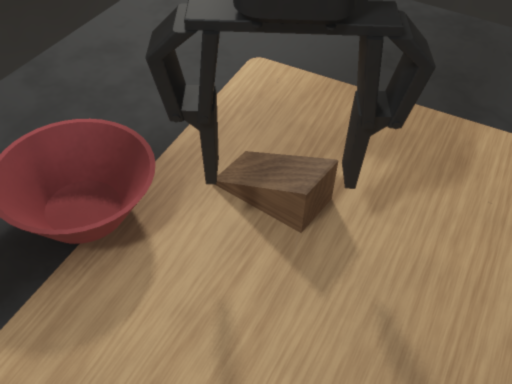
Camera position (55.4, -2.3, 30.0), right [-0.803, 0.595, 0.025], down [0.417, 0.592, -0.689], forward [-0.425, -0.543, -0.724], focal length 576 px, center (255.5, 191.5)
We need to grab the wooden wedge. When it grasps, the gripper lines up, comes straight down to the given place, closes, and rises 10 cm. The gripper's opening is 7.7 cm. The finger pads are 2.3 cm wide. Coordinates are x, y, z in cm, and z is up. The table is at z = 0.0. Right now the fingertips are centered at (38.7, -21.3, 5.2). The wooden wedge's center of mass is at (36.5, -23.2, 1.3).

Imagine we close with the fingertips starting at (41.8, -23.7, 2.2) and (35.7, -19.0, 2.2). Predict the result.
A finger catches its edge, and pushes it aside.
